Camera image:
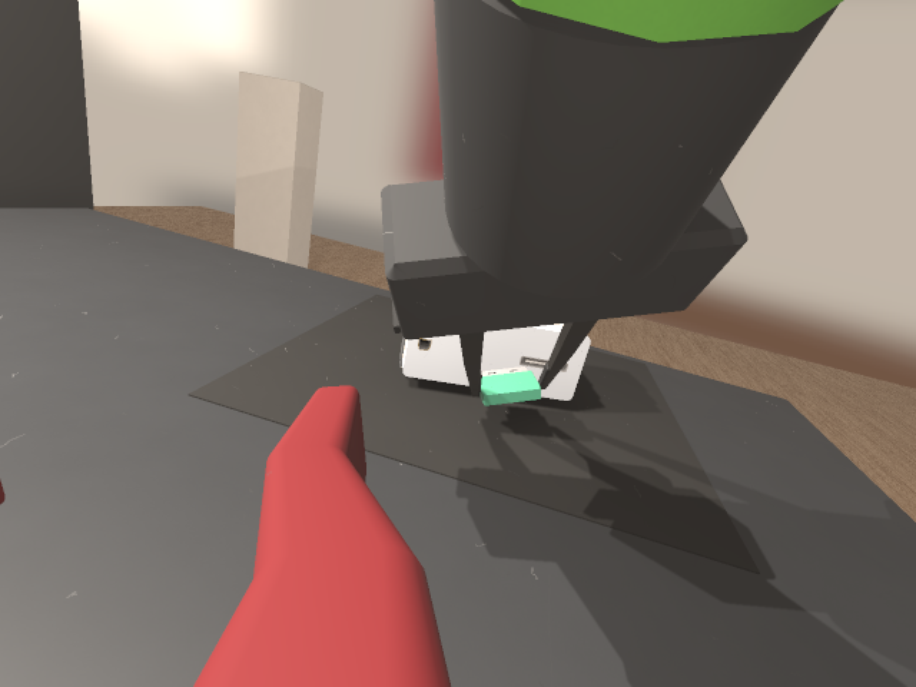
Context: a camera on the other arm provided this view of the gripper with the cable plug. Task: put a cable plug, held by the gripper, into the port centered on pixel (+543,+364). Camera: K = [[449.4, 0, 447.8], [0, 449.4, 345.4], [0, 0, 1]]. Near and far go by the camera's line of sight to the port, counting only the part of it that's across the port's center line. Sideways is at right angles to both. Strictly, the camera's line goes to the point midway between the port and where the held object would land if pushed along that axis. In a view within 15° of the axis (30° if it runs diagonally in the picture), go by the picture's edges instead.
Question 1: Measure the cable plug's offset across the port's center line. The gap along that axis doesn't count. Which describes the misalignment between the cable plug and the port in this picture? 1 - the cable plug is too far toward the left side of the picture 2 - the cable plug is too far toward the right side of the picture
1
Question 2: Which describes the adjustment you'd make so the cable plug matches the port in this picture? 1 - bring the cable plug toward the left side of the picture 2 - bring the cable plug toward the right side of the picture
2
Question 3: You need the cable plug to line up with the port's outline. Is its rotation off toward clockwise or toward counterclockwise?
It's off toward counterclockwise.
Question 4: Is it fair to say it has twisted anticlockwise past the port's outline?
Yes
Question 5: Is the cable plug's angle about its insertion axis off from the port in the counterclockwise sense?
Yes.
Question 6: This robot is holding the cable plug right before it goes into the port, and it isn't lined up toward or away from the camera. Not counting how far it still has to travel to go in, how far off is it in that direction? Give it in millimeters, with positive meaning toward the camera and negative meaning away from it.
+16.7 mm
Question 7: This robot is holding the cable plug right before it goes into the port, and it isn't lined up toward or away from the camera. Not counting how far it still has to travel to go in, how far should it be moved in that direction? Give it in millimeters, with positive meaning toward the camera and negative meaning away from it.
-16.7 mm
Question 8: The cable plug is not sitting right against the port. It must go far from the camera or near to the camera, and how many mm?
Far from the camera, by 16.7 mm.
